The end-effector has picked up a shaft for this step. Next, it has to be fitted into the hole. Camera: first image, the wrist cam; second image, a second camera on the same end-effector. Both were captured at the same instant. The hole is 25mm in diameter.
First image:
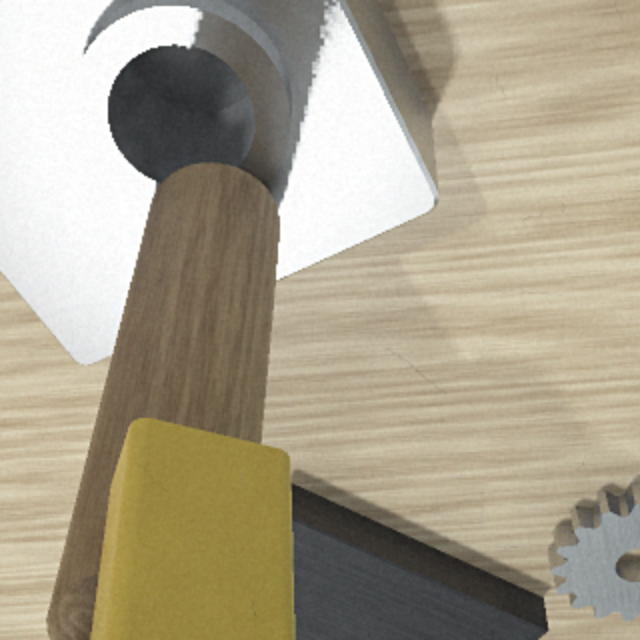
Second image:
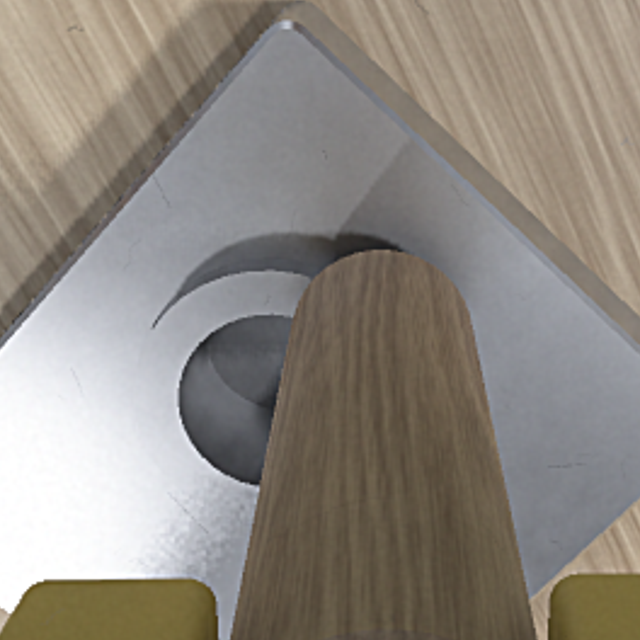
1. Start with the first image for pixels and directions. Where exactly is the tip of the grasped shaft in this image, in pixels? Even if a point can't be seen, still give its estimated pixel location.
[215, 218]
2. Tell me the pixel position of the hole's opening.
[181, 119]
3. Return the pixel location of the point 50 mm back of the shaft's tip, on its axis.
[185, 398]
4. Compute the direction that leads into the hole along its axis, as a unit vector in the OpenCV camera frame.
[0.06, -0.73, 0.68]
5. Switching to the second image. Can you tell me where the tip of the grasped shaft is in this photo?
[382, 333]
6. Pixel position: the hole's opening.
[272, 403]
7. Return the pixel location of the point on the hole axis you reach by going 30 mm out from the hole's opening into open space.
[252, 498]
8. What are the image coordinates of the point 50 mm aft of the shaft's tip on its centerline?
[383, 496]
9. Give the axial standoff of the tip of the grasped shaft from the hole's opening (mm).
2 mm
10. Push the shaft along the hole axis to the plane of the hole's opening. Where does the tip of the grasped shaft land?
[382, 329]
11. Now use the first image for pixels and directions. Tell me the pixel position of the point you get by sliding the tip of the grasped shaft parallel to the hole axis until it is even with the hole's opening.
[216, 213]
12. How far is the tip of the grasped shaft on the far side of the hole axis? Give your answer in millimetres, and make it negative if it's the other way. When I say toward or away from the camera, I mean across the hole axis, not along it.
+16
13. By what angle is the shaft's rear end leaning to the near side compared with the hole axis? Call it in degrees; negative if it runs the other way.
0
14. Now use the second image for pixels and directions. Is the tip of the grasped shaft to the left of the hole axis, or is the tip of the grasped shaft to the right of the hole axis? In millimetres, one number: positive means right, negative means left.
+13
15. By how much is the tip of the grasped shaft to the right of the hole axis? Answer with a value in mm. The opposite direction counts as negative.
+13
